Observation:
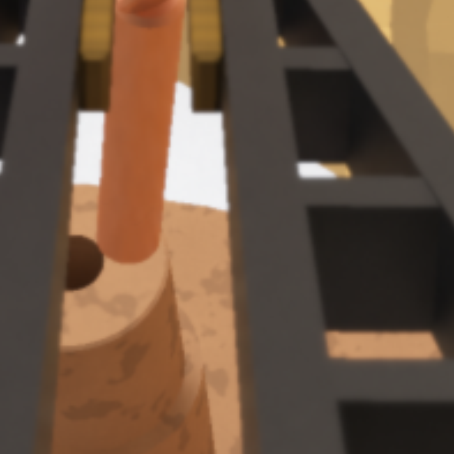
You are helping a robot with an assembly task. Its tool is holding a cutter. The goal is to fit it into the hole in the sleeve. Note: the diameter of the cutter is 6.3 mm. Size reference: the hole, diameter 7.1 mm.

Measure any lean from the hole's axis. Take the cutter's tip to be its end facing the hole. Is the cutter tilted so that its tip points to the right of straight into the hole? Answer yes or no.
no

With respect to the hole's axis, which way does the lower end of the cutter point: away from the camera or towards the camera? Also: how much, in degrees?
2° away

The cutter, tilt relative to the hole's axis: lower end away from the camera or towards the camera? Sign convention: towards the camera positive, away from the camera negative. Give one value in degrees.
-2

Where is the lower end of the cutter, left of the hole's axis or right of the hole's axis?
right

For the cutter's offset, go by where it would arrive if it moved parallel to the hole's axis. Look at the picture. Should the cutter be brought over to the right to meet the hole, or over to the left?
left

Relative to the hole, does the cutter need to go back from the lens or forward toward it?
Back from the lens, 8.1 mm.

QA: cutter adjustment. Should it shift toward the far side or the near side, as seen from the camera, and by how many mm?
Far side, 8.1 mm

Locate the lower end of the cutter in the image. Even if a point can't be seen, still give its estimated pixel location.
(127, 240)

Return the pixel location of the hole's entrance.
(71, 262)

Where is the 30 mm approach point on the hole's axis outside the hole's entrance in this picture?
(34, 93)

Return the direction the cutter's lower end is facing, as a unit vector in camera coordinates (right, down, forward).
[-0.05, 0.66, 0.75]

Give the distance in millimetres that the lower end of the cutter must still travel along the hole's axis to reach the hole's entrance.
14.2 mm

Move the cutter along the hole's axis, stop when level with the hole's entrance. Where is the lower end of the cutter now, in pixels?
(140, 315)

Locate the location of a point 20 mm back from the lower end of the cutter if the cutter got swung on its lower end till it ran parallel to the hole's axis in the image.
(106, 120)
